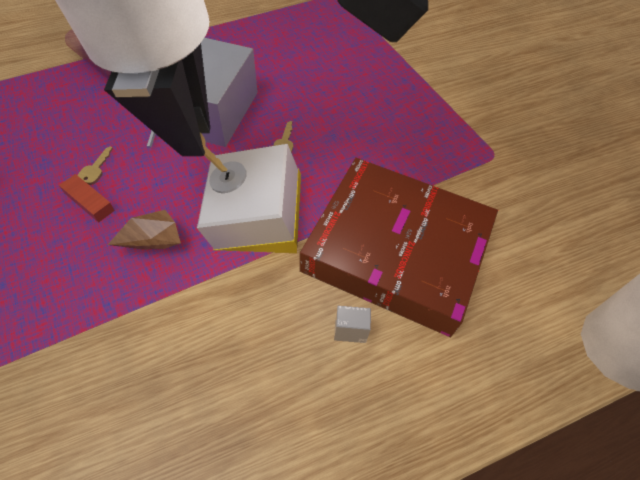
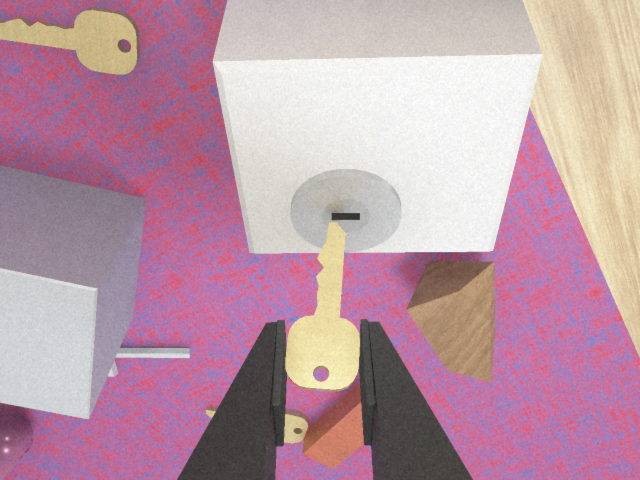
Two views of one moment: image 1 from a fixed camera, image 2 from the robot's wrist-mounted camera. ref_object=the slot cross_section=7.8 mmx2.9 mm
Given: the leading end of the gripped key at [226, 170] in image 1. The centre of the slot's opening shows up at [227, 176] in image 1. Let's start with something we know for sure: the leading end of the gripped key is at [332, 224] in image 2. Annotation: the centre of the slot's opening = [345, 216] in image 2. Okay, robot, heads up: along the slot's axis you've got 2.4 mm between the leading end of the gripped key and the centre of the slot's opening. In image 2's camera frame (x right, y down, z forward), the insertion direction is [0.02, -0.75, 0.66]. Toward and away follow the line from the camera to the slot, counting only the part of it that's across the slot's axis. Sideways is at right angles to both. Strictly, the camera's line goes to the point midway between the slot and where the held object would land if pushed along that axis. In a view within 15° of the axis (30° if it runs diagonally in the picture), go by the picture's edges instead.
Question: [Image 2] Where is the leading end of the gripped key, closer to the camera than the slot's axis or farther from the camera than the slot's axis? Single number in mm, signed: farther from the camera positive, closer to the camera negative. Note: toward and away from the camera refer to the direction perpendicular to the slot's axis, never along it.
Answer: +0.5
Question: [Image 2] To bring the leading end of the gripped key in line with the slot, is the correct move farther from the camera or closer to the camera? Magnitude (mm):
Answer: Closer, 0.5 mm
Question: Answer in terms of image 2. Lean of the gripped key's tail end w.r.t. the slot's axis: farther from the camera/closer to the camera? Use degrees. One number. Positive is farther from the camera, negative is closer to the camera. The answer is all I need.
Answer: +18
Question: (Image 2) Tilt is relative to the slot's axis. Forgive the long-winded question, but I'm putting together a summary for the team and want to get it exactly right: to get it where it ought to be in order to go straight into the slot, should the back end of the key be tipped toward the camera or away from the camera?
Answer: Toward
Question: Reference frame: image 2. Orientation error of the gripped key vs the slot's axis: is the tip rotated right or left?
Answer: Right
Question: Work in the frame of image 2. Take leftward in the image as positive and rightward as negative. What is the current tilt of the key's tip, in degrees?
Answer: -4°
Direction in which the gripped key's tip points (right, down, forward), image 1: [0.52, 0.53, 0.67]
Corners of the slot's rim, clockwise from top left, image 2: [331, 213], [360, 212], [360, 219], [331, 220]
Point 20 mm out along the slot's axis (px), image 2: [346, 273]
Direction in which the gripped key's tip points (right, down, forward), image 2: [0.08, -0.92, 0.39]
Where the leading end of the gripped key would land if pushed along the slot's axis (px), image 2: [333, 217]
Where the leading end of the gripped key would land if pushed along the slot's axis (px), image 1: [227, 172]
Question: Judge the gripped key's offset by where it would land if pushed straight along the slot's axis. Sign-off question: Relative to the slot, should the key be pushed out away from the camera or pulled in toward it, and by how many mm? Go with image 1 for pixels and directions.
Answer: In toward the camera, 3.3 mm
